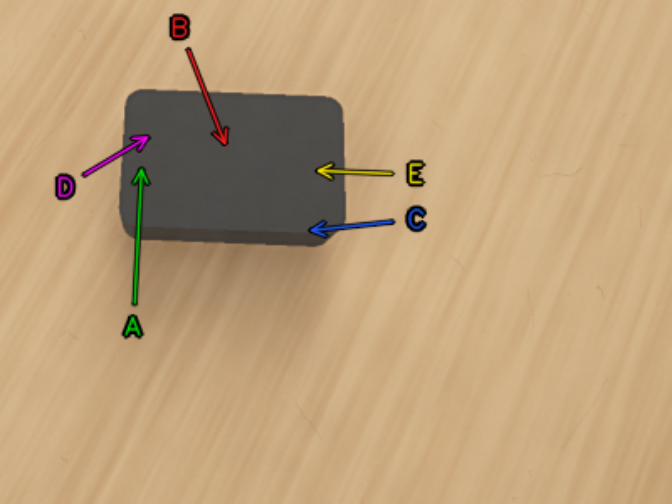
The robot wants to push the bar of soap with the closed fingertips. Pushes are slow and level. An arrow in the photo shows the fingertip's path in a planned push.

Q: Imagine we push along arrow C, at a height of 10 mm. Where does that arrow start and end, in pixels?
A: From [392, 221] to [311, 230]

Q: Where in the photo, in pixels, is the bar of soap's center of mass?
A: [230, 169]

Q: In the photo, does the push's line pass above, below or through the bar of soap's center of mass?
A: Below it

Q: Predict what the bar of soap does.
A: It slides, and turns clockwise by about 10° (seen from above).
